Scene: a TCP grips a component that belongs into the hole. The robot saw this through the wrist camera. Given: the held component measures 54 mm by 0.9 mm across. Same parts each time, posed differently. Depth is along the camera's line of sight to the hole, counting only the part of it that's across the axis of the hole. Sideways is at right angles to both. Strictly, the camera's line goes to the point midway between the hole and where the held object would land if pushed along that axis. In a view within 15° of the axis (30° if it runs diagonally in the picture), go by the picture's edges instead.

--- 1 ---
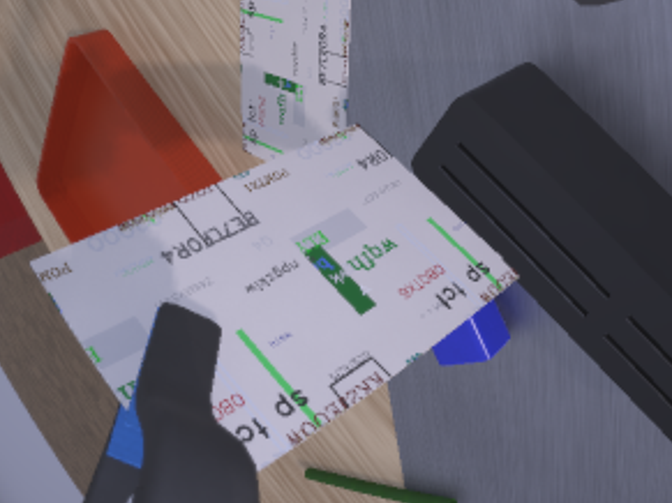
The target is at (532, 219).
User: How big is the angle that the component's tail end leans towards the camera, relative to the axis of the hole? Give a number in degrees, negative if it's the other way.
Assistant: -5

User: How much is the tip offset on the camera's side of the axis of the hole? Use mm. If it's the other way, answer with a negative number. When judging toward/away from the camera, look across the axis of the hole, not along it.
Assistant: -2

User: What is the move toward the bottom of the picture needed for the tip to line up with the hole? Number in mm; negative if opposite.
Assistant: 19
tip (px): (435, 196)
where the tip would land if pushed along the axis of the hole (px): (481, 165)
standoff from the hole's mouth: 21 mm

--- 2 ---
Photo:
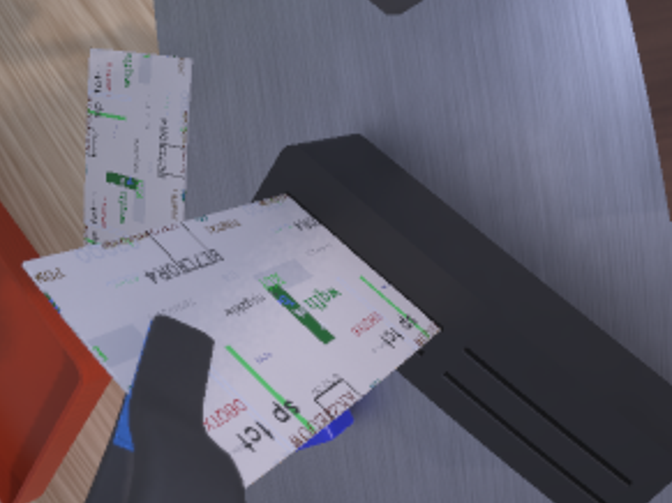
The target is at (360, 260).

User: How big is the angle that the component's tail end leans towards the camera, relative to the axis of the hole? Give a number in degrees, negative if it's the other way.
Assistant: 0

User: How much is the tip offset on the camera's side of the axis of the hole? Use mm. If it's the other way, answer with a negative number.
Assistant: 0

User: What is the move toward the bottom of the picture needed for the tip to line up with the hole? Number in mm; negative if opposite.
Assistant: 0
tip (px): (360, 260)
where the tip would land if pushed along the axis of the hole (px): (360, 260)
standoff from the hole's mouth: 0 mm
